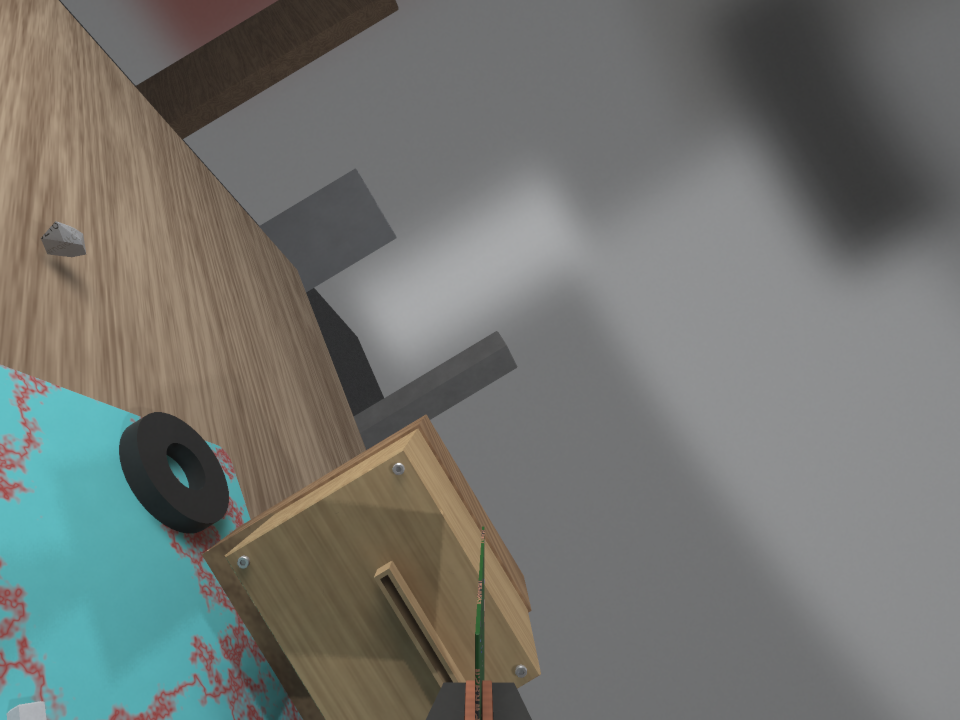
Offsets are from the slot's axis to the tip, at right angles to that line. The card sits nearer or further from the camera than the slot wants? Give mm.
Nearer, 17.3 mm.
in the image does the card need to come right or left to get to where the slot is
left
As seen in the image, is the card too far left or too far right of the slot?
Too far right
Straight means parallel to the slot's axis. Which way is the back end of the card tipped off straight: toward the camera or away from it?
The back end is tipped toward the camera.
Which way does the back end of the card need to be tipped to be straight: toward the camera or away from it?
The back end needs to be tipped away from the camera.
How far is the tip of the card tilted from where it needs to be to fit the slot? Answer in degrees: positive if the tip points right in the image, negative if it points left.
+2°
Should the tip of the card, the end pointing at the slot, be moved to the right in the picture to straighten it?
No
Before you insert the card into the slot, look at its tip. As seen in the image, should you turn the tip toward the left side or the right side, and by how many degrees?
The left side, 2 degrees
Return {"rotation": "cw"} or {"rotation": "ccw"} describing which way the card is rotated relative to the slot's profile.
{"rotation": "cw"}
